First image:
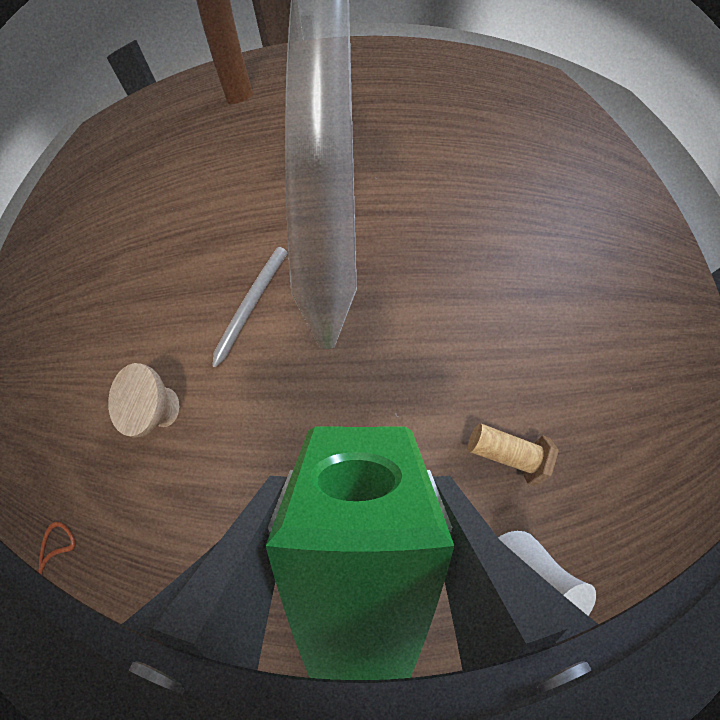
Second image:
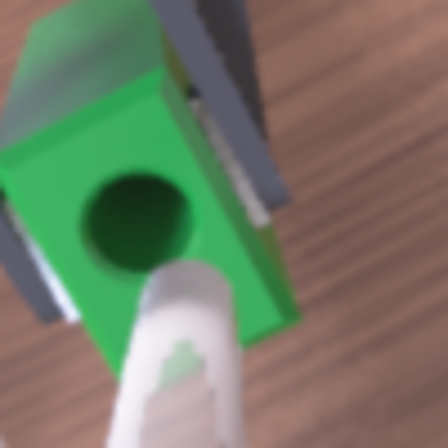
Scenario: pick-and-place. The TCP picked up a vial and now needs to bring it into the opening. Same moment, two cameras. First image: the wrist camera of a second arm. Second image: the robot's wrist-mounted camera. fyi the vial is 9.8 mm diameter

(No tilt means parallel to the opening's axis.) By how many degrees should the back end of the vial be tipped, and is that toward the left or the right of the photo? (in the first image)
2°, toward the right.
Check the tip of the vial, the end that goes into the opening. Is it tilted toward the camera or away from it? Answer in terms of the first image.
Away from it
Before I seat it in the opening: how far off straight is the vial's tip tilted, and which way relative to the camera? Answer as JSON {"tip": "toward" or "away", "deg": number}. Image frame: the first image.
{"tip": "away", "deg": 10}
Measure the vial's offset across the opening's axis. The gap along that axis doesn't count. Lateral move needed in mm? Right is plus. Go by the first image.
4.4 mm
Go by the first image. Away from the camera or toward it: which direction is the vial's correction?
Toward the camera.
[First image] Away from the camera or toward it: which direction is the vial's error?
Away from the camera.
